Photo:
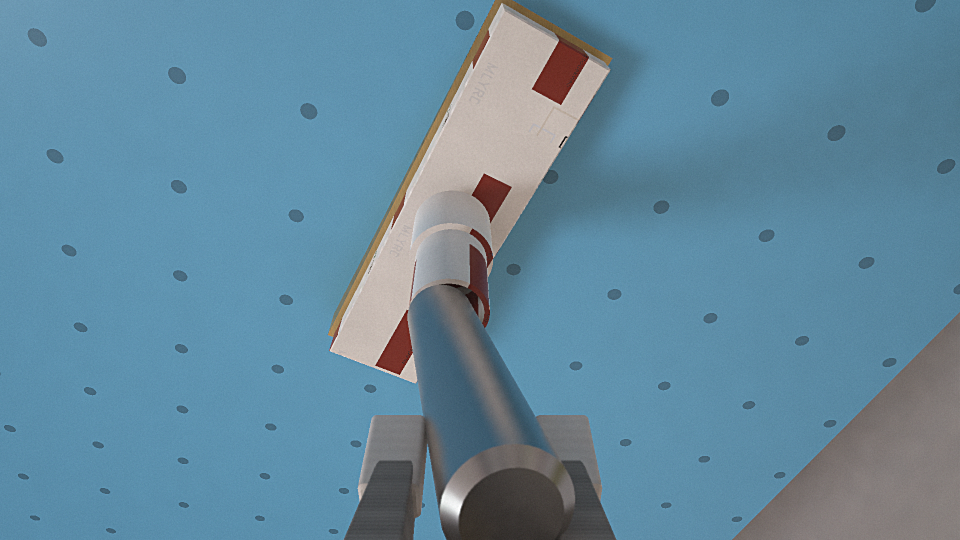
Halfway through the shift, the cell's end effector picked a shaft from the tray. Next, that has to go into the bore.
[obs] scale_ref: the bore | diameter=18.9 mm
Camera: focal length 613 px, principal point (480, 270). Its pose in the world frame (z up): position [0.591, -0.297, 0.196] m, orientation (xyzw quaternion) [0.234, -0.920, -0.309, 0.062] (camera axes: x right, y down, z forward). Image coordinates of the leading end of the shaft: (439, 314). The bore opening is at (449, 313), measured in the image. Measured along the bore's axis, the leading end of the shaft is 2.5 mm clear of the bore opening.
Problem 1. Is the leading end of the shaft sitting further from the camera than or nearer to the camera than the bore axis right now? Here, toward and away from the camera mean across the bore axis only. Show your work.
Tip at (439, 314), bore at (449, 313)
Gap along the axis ≈ 2.5 mm
Pushed straight in, it lands at (439, 309)
Its miss has a component of 3.6 px nearer to the camera
Scale that way ≈ 3.07 px/mm
Offset = 3.6 / 3.07 = 1.2 mm
Answer: nearer
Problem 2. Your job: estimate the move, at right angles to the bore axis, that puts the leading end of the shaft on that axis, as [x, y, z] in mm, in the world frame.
[-2.8, 0.0, 0.0]
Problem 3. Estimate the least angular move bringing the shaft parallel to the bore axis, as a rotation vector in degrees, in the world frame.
[-21, -2, 0]
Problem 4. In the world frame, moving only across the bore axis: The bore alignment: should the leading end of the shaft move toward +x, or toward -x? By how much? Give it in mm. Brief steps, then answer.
Move to the right ≈ 2.5 mm, along [-0.91, -0.41, -0.05]
Move further from the camera ≈ 1.2 mm, along [-0.41, 0.91, 0.10]
x: 2.5 × -0.91 + 1.2 × -0.41 = -2.8 mm
Answer: 2.8 mm -x
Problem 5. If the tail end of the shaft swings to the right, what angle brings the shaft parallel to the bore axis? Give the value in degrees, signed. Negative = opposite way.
-7
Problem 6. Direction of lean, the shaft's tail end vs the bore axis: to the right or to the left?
right
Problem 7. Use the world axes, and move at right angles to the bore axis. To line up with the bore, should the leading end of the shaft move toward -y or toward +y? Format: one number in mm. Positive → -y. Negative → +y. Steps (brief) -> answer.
Move to the right ≈ 2.5 mm, along [-0.91, -0.41, -0.05]
Move further from the camera ≈ 1.2 mm, along [-0.41, 0.91, 0.10]
y: 2.5 × -0.41 + 1.2 × 0.91 = 0.1 mm
Answer: -0.1
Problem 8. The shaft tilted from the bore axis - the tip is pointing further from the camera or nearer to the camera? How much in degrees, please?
20° further
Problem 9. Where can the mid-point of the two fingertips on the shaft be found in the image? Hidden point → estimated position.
(479, 429)
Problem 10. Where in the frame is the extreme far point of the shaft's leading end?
(439, 338)
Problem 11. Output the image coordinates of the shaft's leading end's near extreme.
(439, 290)
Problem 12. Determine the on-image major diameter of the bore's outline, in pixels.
70
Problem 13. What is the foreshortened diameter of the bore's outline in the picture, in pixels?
57
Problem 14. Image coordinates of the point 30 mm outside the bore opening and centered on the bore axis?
(446, 389)
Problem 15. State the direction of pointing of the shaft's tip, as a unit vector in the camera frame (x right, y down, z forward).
[-0.16, -0.20, 0.97]
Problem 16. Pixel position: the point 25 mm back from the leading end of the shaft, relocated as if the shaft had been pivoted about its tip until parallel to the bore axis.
(436, 377)
